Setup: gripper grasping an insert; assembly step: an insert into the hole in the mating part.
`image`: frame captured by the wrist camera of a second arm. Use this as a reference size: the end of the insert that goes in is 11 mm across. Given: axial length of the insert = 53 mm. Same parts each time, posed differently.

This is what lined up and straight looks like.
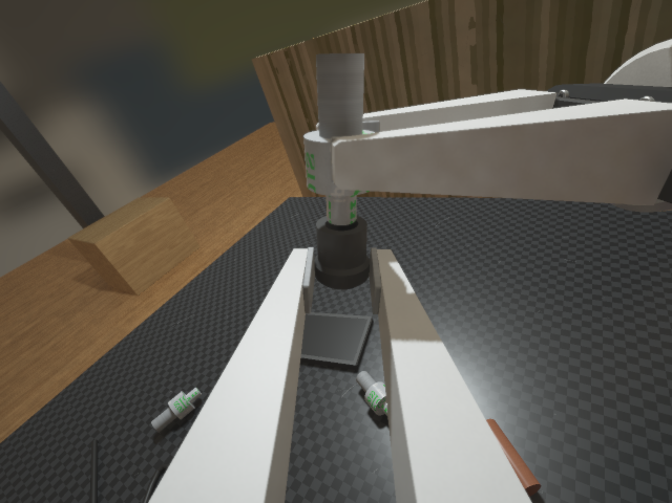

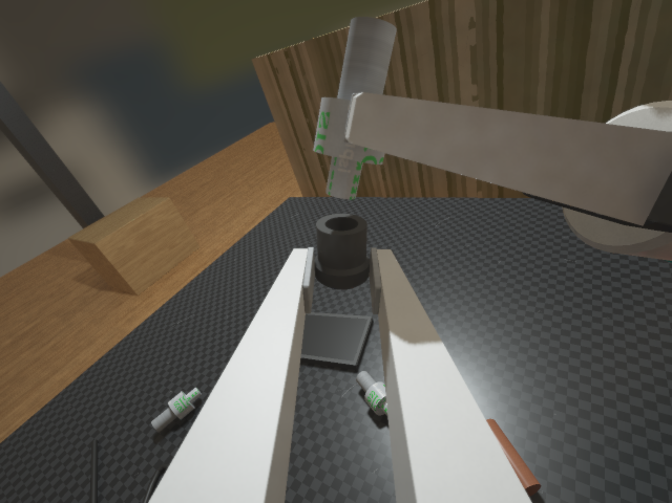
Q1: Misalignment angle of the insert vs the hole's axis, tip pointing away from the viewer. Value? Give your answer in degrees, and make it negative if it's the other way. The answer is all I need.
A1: -10
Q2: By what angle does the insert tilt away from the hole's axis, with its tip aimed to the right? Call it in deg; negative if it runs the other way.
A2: -12
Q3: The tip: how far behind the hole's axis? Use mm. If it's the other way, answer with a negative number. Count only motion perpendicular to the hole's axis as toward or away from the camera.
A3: 0.0
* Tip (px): (340, 195)
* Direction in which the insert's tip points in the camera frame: [-0.19, 0.93, 0.33]
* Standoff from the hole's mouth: 11.1 mm

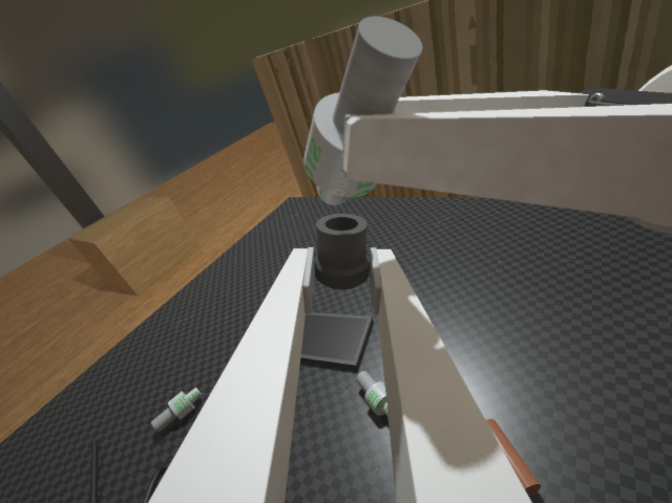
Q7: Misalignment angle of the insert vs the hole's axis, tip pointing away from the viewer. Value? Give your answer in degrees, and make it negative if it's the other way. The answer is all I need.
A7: 32
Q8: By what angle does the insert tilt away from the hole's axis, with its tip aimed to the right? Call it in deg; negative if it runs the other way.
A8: -15
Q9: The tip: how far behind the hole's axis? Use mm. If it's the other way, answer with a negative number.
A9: -3.5
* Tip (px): (332, 192)
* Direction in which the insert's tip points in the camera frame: [-0.24, 0.47, 0.85]
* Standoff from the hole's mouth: 13.5 mm

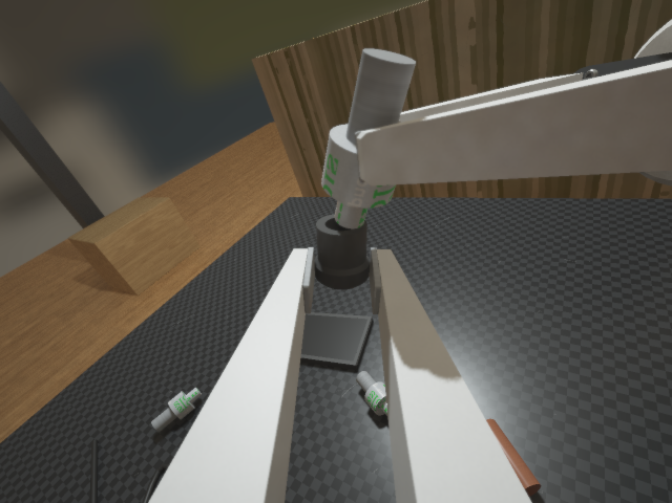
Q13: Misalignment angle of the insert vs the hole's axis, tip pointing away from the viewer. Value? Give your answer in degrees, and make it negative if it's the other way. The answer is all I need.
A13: 11
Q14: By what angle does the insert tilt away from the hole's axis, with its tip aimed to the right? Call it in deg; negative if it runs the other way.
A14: -11
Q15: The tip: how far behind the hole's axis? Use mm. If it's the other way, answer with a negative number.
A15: -2.7
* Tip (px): (349, 219)
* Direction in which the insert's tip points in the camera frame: [-0.17, 0.75, 0.64]
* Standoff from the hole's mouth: 2.7 mm
